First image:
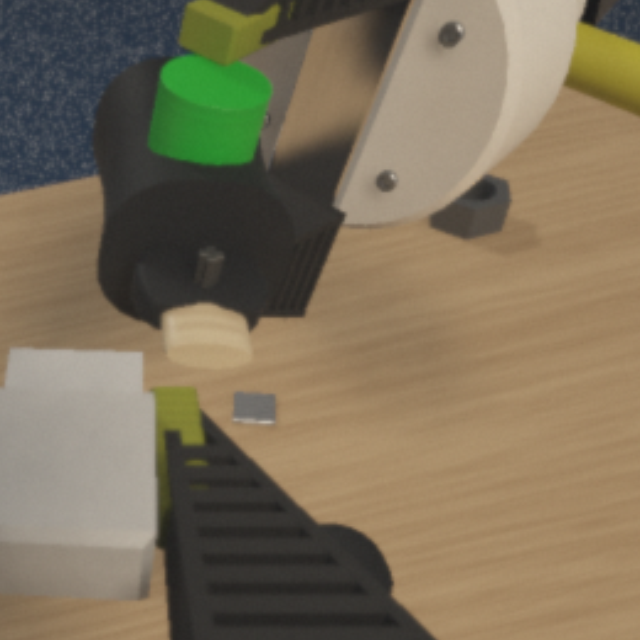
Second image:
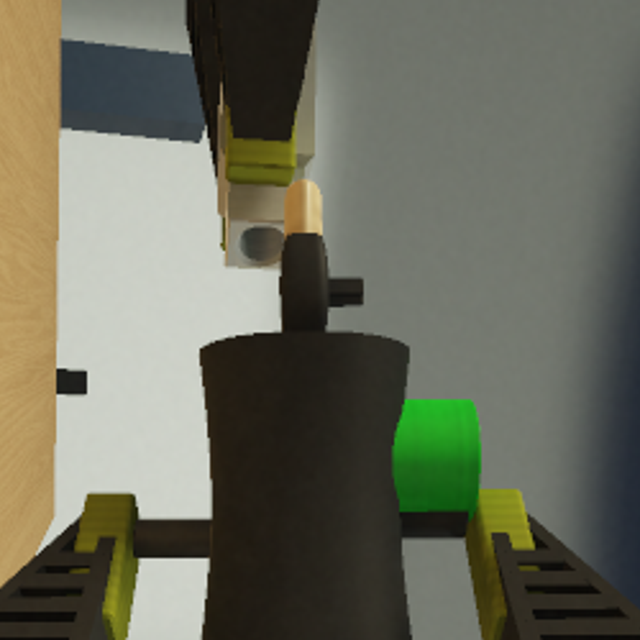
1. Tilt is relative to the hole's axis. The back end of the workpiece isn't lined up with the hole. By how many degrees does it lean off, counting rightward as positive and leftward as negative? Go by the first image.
-3°
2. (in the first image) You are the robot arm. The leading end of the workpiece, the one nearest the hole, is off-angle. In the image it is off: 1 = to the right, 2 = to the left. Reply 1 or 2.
1
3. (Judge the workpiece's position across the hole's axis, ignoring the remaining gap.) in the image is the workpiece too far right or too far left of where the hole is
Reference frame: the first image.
too far right
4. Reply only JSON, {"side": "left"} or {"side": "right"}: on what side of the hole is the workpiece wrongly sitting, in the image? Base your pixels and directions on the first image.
{"side": "right"}
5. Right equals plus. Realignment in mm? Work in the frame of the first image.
-20.4 mm
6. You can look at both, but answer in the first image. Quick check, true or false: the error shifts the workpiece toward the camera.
True
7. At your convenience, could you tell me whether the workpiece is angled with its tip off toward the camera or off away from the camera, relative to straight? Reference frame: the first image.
Away
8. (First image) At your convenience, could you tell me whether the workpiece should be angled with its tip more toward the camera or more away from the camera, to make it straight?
Toward
